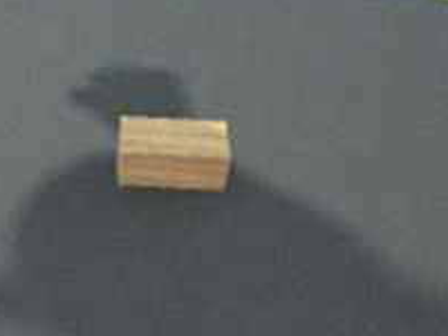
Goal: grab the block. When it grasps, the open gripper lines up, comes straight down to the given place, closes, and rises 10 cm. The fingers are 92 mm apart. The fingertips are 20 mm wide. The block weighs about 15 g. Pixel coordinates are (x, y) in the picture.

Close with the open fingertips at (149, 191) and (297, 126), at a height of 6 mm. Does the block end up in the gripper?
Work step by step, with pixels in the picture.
Way in: clear.
The fingers overlap it by 14 mm from their tips.
They meet a corner or a slope.
That's too steep for friction to hold.
Answer: No.
